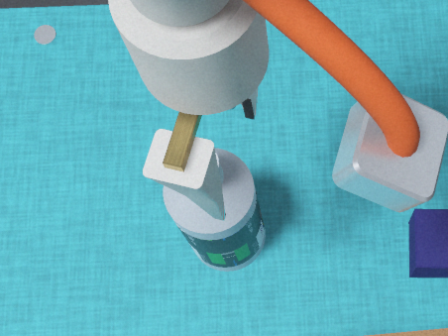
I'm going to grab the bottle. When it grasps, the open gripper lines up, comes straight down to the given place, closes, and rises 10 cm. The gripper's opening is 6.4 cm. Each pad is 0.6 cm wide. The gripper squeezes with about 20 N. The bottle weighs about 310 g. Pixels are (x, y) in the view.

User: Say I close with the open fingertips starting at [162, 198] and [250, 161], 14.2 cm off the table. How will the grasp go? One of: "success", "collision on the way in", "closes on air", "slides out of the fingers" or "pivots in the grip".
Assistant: success
